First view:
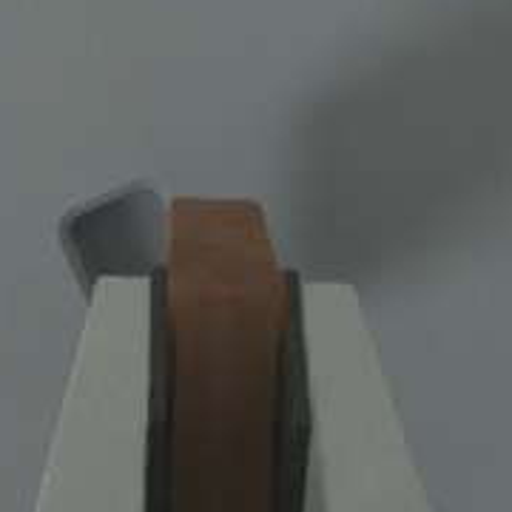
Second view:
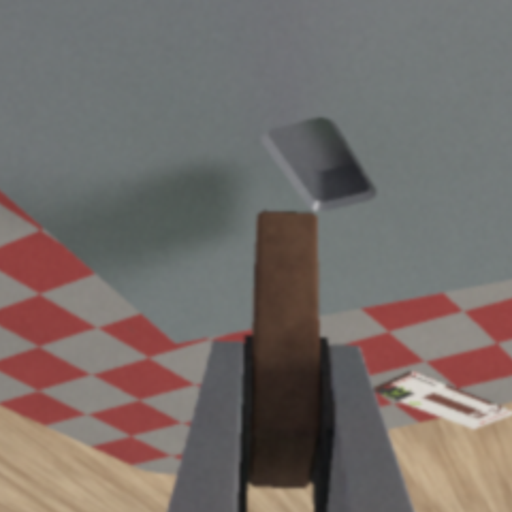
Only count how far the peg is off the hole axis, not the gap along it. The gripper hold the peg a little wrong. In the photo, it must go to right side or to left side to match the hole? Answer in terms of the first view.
Left side

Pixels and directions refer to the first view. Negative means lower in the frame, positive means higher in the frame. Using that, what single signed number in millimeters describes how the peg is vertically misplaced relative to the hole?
+2.5 mm

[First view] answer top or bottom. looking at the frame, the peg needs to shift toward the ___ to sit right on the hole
bottom

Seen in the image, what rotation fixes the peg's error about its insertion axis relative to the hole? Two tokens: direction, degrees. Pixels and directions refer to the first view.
anticlockwise 26

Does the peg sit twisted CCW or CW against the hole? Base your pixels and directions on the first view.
It sits twisted 26° CW.
